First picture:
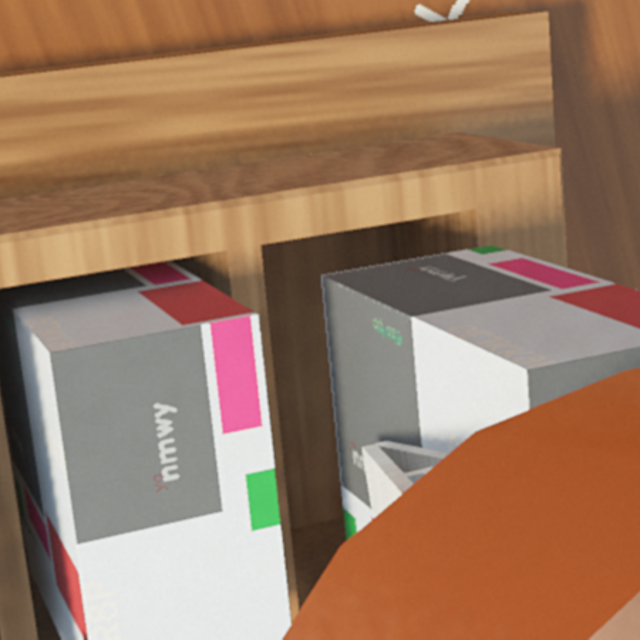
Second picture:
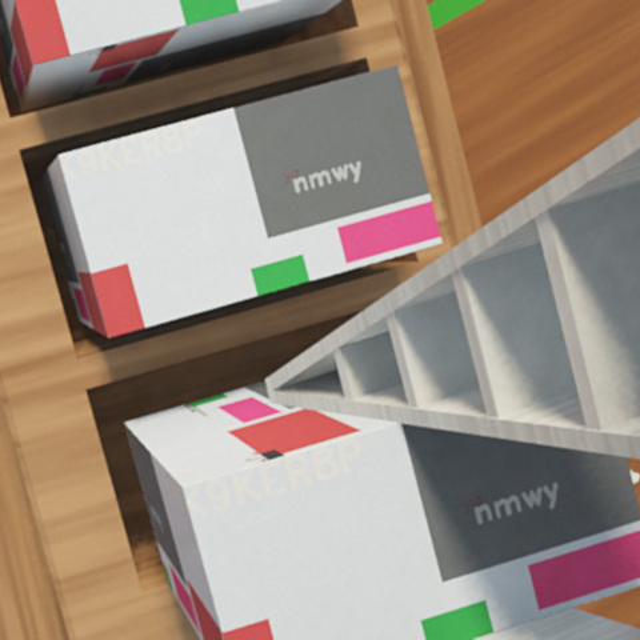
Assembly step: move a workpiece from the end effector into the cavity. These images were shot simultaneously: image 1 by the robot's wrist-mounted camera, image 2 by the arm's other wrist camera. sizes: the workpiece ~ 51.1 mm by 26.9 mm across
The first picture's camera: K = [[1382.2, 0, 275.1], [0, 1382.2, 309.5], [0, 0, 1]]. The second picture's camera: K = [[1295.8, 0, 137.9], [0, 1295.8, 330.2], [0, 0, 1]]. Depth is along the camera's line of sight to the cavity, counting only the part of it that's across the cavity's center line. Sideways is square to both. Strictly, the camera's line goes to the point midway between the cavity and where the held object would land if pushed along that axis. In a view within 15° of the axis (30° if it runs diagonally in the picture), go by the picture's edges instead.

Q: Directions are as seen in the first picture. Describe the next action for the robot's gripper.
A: It's lined up and straight, so push it straight in.
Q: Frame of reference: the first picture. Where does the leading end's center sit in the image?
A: (421, 428)
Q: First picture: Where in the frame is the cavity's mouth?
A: (387, 415)
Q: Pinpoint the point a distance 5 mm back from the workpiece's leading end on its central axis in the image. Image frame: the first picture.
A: (436, 437)
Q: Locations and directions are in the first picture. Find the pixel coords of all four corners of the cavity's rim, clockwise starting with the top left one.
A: (260, 244), (475, 208), (499, 566), (299, 617)
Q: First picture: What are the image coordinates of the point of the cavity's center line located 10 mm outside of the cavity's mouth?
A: (414, 432)
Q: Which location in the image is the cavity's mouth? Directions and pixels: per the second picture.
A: (285, 440)
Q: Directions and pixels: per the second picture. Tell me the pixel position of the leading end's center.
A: (300, 458)
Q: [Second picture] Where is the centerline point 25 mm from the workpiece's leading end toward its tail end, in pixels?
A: (345, 485)
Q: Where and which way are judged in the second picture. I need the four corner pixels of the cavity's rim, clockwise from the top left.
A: (85, 389), (426, 291), (476, 490), (142, 592)
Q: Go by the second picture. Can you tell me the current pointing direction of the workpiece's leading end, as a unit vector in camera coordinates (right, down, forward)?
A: [-0.12, -0.05, 0.99]
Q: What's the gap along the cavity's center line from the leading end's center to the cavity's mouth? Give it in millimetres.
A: 8.8 mm
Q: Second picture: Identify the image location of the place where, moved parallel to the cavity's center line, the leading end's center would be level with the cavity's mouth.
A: (287, 450)
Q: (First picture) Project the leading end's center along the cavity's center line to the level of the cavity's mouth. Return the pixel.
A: (396, 413)
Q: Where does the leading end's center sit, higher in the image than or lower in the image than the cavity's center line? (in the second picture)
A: lower
